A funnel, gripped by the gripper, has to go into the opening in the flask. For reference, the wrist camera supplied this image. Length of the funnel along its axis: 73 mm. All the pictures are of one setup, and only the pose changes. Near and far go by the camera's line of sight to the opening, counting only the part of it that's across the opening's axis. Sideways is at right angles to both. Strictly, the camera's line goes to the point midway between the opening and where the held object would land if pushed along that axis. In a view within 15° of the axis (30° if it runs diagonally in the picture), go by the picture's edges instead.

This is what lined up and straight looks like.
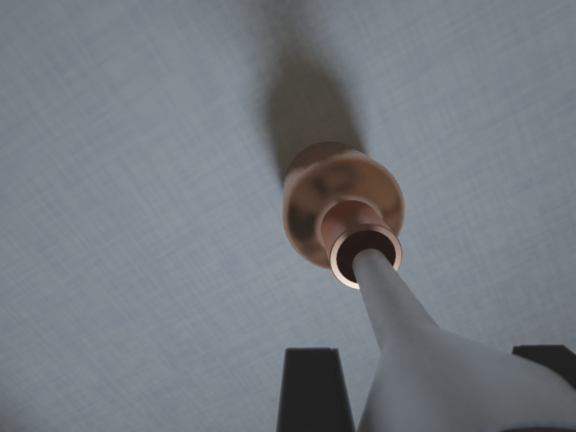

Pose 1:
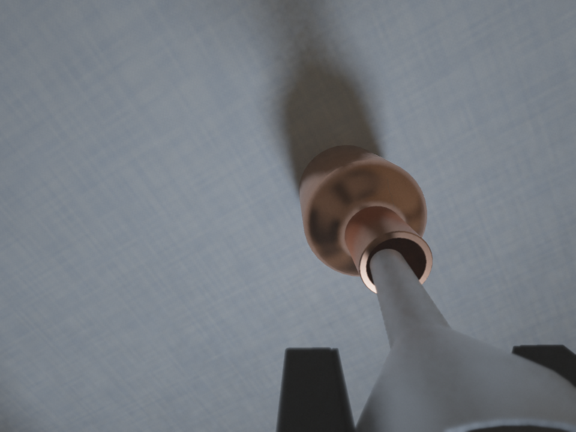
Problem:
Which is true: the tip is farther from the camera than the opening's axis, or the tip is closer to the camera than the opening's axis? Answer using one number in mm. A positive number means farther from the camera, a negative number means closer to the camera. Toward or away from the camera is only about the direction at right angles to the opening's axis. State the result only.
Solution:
-4.1
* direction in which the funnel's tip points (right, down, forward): [0.08, -0.31, 0.95]

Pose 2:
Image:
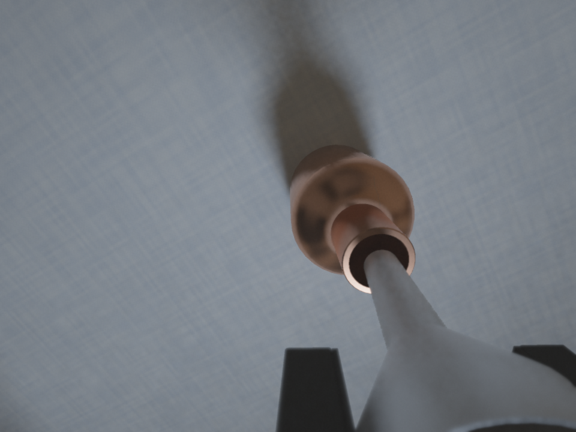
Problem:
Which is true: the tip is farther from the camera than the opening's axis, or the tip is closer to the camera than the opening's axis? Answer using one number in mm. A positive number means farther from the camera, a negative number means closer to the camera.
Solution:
-0.4
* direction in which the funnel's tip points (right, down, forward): [0.05, -0.31, 0.95]

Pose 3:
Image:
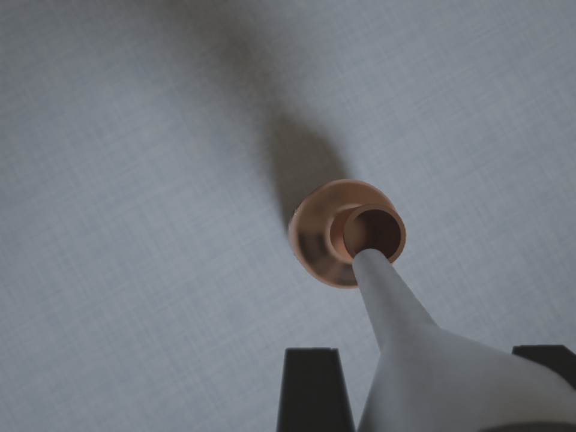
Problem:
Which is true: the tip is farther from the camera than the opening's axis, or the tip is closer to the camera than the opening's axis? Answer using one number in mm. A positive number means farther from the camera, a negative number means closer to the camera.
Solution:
-6.2
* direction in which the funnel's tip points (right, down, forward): [0.00, -0.32, 0.95]

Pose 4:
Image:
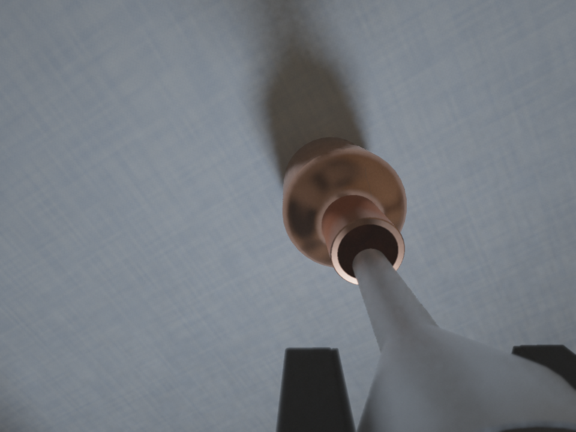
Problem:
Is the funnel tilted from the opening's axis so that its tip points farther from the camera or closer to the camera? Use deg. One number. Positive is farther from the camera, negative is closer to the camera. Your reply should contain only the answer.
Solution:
0
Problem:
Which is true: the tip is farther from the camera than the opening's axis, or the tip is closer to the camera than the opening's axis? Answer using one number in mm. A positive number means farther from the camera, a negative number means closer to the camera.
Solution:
2.5
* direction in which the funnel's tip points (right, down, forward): [0.00, -0.32, 0.95]

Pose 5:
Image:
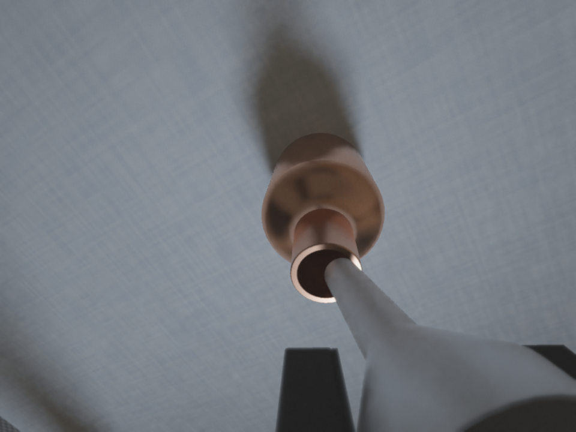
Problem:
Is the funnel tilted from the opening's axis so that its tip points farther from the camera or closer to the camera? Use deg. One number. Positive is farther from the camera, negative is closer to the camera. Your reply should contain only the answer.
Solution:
9
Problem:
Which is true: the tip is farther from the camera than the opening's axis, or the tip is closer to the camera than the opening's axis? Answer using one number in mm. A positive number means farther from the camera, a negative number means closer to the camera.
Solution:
-2.9
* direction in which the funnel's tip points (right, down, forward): [-0.15, -0.24, 0.96]

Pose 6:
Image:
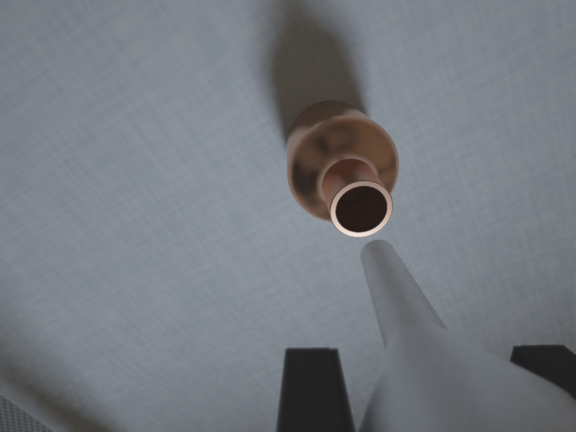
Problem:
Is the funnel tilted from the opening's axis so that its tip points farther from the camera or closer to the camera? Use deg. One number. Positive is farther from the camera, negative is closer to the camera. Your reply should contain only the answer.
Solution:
4
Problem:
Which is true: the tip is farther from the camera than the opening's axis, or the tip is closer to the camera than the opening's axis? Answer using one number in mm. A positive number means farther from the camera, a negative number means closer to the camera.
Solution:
3.1
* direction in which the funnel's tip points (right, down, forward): [0.03, -0.39, 0.92]

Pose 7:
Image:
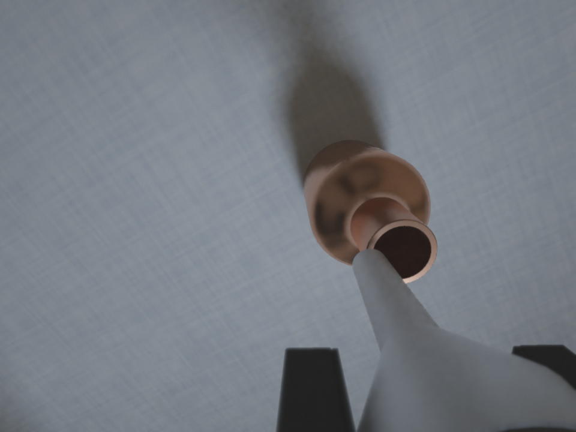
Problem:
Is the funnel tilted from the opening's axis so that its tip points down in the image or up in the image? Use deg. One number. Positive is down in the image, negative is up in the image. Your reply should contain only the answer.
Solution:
0
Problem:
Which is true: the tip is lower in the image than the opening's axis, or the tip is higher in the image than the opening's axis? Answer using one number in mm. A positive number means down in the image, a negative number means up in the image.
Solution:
0.8
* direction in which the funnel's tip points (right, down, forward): [0.00, -0.32, 0.95]
